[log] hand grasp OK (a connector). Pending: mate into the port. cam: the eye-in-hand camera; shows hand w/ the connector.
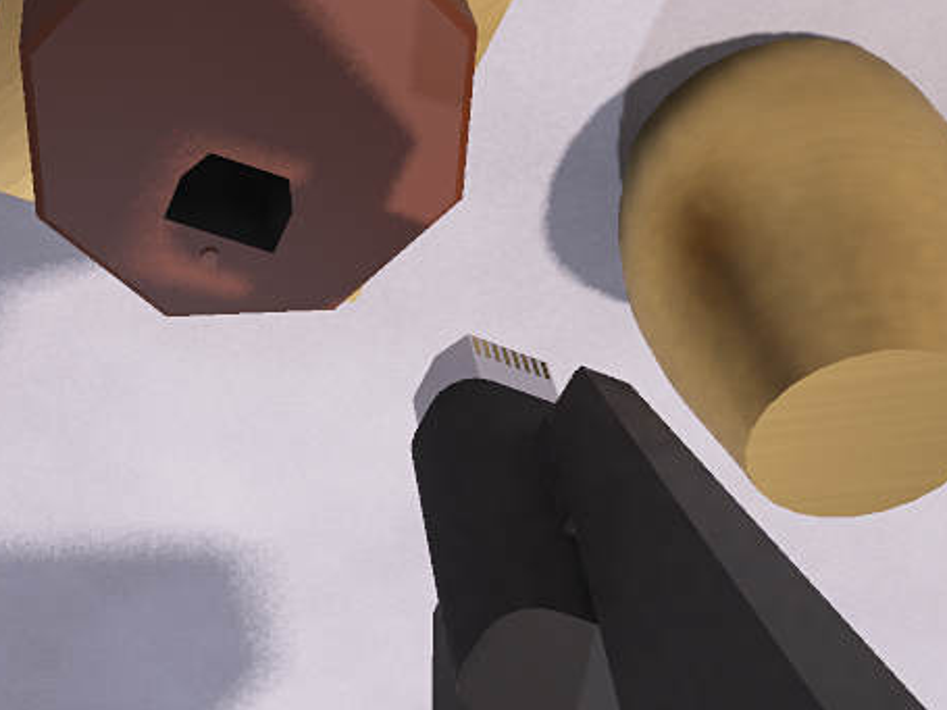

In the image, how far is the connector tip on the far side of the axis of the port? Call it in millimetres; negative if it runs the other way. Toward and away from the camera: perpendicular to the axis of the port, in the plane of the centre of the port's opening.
13
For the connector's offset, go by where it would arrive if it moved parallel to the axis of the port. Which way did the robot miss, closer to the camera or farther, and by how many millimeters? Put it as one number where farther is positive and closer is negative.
+13 mm
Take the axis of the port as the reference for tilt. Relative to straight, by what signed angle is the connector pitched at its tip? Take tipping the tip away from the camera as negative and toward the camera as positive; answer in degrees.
-6.4°
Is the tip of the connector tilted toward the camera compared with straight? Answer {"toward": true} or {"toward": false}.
{"toward": false}
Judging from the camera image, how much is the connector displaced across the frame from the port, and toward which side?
22 mm toward the right
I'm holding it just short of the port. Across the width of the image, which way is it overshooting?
To the right.
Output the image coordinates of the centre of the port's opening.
[234, 201]
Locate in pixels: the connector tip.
[487, 382]
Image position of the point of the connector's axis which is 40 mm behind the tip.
[554, 629]
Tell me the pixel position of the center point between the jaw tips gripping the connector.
[523, 493]
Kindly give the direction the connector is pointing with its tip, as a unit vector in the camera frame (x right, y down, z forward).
[0.01, -0.58, 0.82]
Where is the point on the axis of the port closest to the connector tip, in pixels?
[248, 325]
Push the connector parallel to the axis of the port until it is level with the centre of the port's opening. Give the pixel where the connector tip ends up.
[450, 257]
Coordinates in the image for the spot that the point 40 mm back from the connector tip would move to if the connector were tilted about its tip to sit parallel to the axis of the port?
[571, 666]
